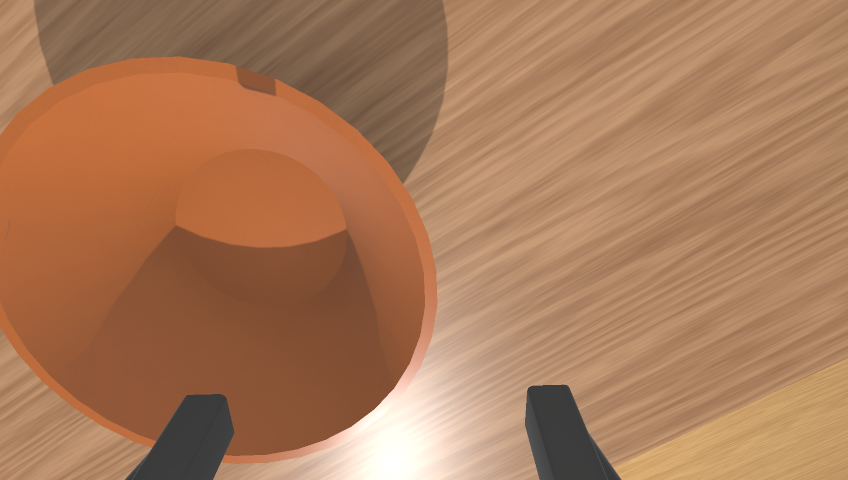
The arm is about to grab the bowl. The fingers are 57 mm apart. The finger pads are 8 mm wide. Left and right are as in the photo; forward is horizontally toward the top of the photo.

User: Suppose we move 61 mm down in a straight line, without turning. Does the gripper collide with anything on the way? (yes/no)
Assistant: no
